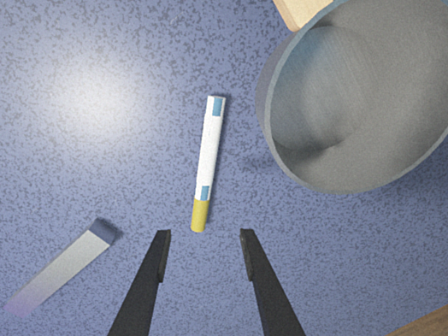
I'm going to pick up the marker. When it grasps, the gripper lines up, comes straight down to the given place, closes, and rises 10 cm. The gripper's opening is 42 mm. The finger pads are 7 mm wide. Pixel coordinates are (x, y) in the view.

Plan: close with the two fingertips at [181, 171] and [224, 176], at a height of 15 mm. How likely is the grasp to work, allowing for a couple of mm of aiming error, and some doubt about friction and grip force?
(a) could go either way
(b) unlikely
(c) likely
b
